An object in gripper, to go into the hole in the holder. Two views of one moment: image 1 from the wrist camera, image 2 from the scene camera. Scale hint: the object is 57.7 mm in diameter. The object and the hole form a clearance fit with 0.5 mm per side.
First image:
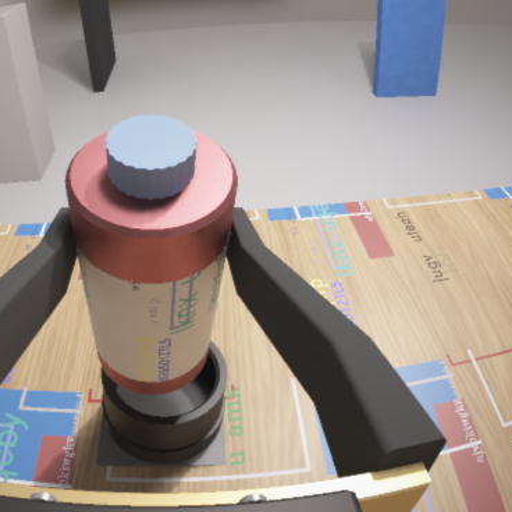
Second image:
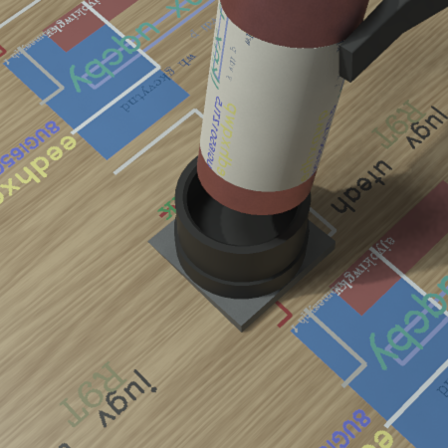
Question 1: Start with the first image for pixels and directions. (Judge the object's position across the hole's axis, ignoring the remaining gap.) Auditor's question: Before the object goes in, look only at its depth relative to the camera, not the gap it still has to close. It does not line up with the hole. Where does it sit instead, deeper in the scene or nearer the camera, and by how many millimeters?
Nearer the camera, 1.1 mm

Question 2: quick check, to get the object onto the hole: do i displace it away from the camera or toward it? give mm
away from the camera, 1.1 mm

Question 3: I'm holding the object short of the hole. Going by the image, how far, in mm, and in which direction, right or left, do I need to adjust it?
6.4 mm, right

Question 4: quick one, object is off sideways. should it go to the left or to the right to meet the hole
to the right

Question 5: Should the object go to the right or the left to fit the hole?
It should go to the right.

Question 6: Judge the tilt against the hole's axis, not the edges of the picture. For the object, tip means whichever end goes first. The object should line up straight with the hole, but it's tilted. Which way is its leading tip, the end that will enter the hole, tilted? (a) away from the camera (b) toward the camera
a

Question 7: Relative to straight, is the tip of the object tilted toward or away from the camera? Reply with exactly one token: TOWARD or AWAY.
AWAY
